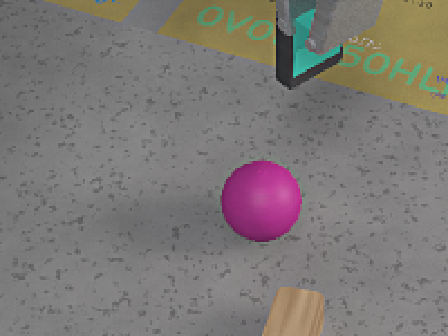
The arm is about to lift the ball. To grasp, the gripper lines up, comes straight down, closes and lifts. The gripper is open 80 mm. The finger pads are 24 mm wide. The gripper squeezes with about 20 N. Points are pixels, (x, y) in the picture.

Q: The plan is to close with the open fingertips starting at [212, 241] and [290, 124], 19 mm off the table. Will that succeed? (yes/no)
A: yes
